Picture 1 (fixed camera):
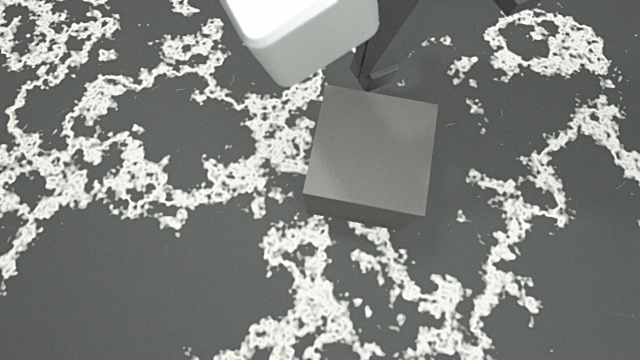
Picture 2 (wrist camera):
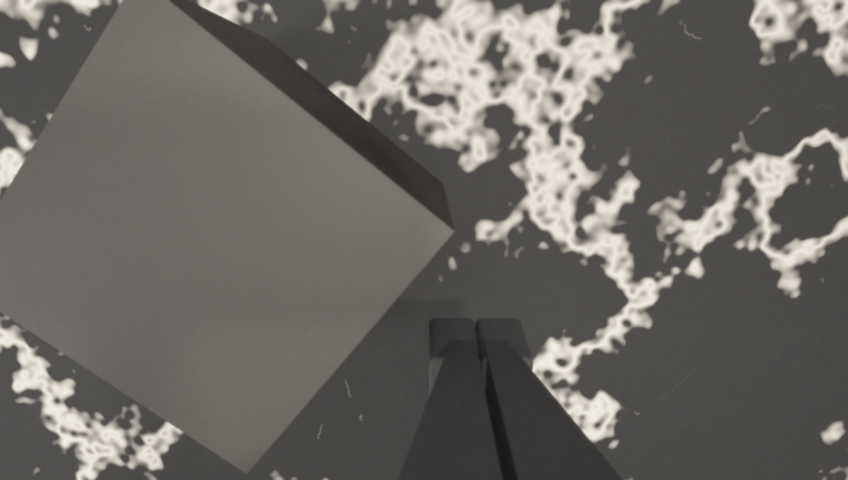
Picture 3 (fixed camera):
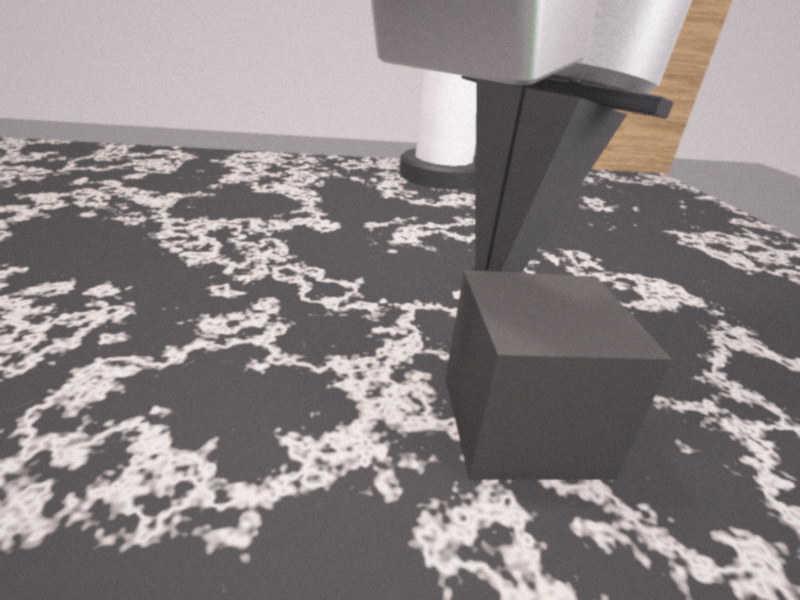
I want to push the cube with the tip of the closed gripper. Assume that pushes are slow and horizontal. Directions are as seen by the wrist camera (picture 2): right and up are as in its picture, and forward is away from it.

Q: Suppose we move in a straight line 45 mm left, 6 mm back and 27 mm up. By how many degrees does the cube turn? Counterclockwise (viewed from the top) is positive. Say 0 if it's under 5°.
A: 0

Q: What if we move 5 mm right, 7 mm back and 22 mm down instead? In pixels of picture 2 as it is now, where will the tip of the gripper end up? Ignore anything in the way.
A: (502, 469)
